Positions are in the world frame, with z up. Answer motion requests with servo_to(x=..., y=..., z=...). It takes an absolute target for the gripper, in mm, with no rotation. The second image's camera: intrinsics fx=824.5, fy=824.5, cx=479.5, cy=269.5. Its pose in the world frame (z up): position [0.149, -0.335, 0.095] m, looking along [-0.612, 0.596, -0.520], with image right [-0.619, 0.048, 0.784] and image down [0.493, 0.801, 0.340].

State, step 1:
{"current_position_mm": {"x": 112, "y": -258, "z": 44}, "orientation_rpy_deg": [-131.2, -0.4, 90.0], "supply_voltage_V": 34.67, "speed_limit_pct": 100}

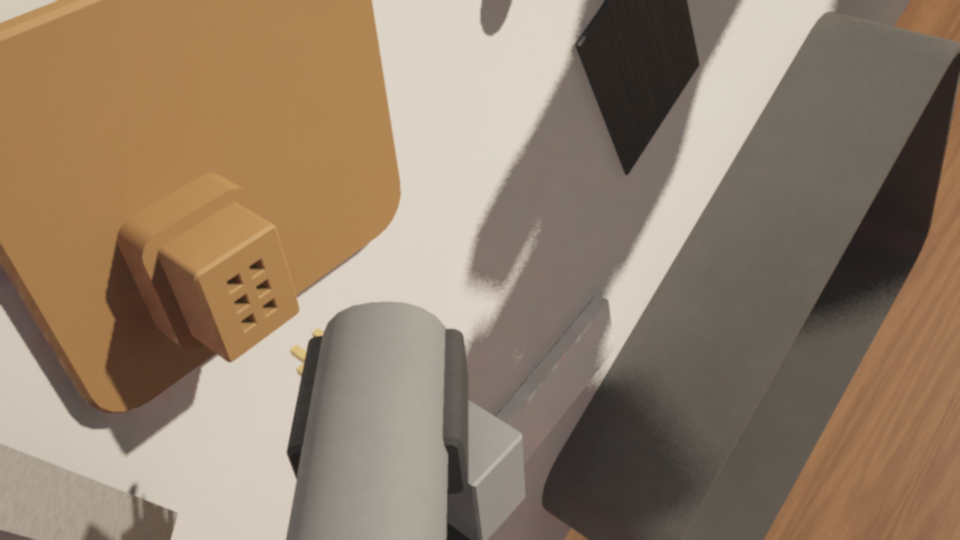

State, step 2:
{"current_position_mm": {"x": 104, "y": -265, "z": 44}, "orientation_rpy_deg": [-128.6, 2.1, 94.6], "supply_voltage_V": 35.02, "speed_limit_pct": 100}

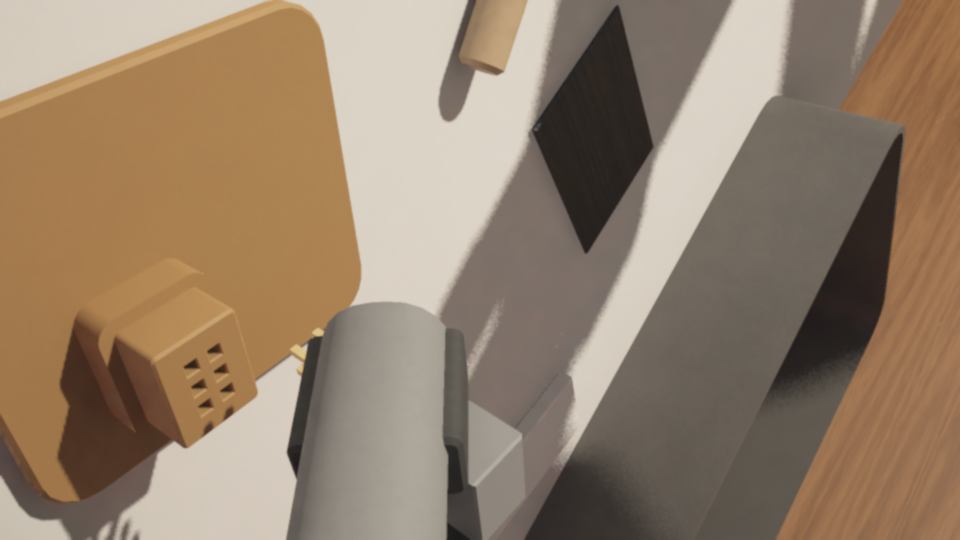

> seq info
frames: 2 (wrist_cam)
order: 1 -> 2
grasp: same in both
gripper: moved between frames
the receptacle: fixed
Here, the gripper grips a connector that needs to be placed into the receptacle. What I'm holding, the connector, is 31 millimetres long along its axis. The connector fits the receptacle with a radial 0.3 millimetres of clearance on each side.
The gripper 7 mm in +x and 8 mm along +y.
servo_to(x=111, y=-257, z=44)

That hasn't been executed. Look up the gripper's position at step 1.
{"x": 112, "y": -258, "z": 44}
